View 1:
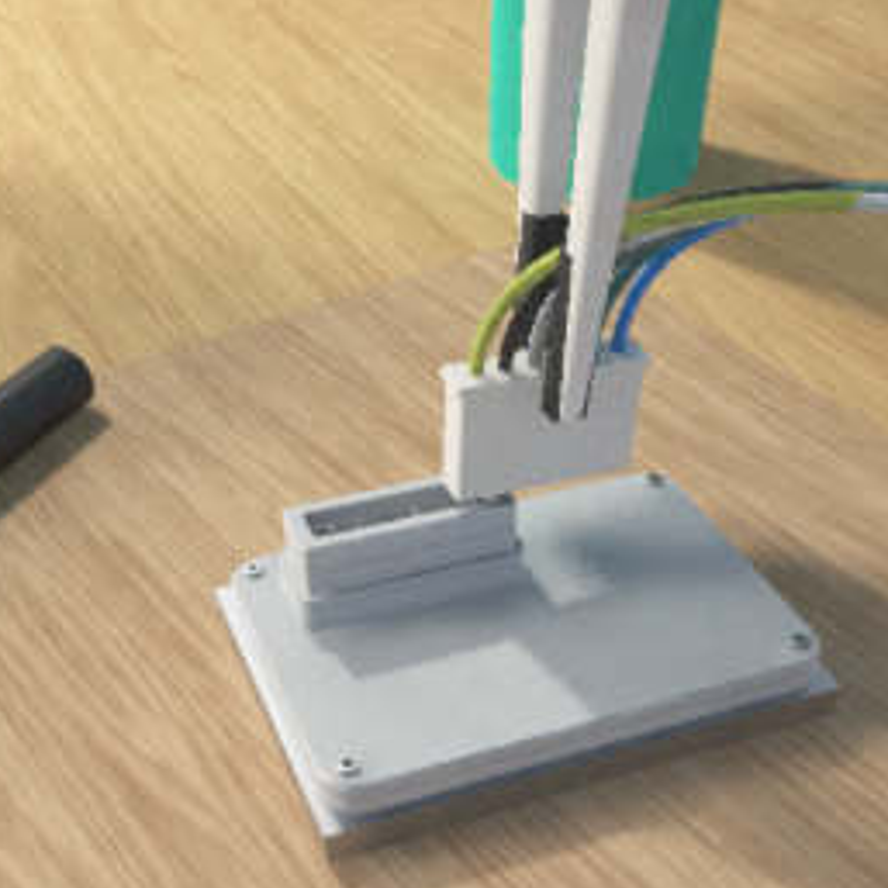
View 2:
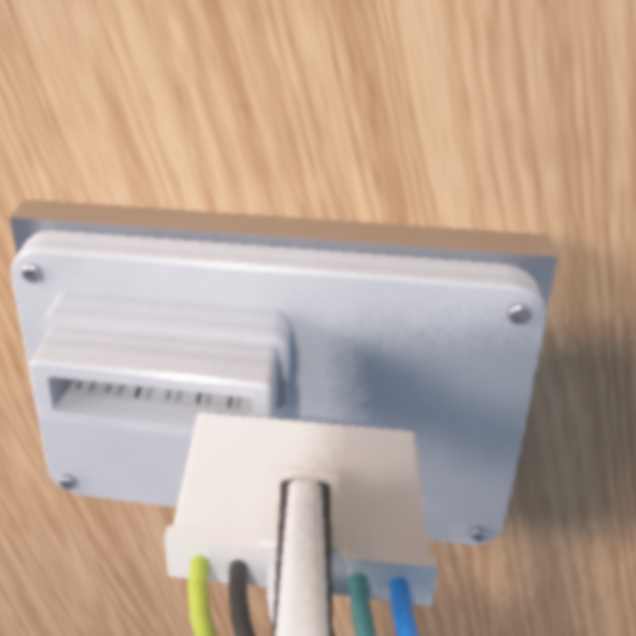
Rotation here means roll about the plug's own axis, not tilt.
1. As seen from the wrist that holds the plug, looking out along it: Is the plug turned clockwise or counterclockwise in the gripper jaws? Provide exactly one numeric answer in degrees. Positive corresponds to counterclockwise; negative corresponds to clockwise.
0.0
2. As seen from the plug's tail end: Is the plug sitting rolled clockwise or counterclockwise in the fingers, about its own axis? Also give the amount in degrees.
0.0 degrees
